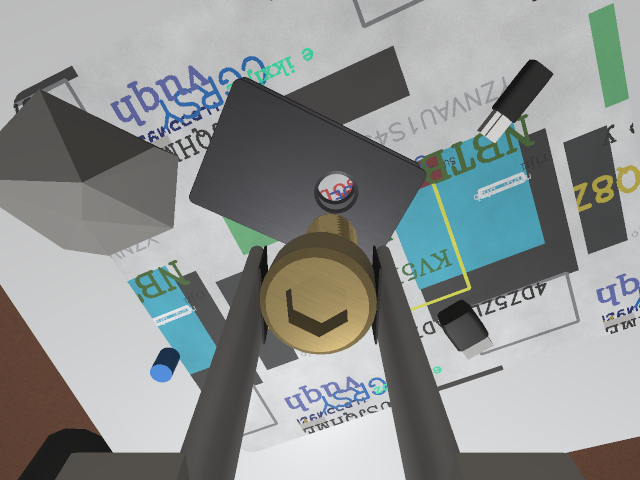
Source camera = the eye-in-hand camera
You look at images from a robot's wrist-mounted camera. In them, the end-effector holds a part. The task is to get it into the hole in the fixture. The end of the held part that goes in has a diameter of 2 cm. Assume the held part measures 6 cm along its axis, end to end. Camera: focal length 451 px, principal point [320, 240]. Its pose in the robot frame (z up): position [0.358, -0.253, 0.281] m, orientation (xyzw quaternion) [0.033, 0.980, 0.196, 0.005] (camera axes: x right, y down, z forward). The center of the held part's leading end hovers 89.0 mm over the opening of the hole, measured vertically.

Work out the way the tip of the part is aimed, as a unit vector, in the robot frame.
[-0.08, 0.09, -0.99]
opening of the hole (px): [336, 192]
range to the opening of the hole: 26.1 cm
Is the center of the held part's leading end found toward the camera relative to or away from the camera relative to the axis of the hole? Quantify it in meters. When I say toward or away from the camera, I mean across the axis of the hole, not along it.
toward, 0.0092 m
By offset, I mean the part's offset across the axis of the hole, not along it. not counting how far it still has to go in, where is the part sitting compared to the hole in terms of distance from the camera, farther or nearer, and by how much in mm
nearer, 9.2 mm
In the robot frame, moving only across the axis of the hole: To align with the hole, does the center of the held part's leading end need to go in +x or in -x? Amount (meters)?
-x, 0.0047 m
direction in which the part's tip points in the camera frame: [0.09, -0.30, 0.95]
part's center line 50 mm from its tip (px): [320, 290]
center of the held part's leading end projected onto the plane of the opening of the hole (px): [327, 177]
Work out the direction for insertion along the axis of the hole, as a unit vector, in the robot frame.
[0.00, 0.00, -1.00]
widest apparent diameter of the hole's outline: 37 px
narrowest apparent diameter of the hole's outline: 36 px
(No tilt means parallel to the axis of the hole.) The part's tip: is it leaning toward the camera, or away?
away
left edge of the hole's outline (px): [317, 194]
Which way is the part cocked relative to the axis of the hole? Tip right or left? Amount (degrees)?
right, 5 degrees
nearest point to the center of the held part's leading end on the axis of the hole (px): [344, 257]
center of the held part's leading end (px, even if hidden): [331, 237]
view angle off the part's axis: 18 degrees
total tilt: 7 degrees
